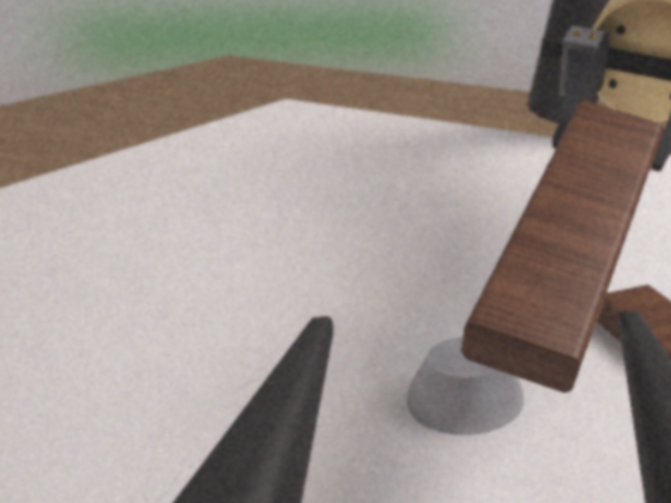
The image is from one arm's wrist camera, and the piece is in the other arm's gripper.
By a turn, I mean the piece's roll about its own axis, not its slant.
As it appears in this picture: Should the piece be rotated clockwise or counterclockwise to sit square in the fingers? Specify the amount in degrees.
Counterclockwise, 6°

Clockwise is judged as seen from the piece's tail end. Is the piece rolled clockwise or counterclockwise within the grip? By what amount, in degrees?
Counterclockwise, 6°

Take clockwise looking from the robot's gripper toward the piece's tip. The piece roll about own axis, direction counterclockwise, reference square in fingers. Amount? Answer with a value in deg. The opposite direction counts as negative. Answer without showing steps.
6

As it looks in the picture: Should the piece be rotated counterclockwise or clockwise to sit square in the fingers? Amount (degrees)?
Counterclockwise, 6°
